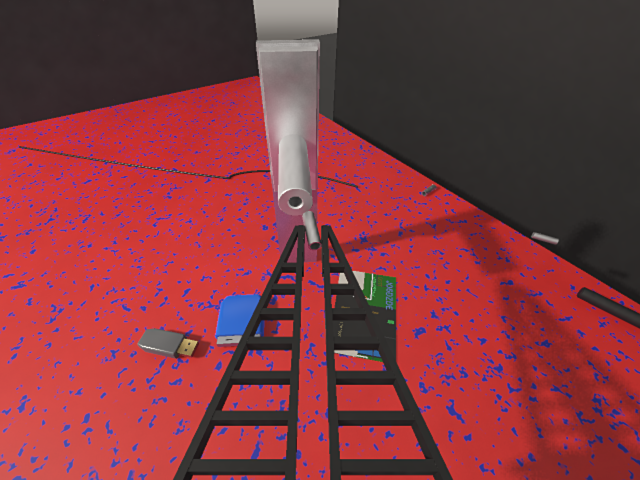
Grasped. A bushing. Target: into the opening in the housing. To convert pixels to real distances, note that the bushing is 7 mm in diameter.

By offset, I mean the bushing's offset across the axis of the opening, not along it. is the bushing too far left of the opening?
no

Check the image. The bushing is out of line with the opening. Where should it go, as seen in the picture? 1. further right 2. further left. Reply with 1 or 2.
2

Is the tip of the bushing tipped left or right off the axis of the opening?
left

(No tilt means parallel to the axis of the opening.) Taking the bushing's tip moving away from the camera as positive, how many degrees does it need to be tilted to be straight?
3°

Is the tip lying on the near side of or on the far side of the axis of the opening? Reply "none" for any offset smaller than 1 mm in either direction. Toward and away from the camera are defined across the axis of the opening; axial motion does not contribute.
far side

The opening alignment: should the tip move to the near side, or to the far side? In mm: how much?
near side, 7.0 mm

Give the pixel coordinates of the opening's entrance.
(295, 202)

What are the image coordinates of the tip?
(308, 215)

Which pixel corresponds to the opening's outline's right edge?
(302, 202)

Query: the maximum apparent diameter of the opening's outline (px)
13 px

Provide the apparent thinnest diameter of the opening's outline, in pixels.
10 px

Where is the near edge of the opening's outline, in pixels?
(295, 197)

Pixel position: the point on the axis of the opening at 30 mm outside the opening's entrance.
(297, 241)

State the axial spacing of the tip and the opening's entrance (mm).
3.6 mm

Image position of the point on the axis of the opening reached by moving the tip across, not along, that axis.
(295, 206)

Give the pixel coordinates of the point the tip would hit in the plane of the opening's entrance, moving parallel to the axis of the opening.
(308, 211)
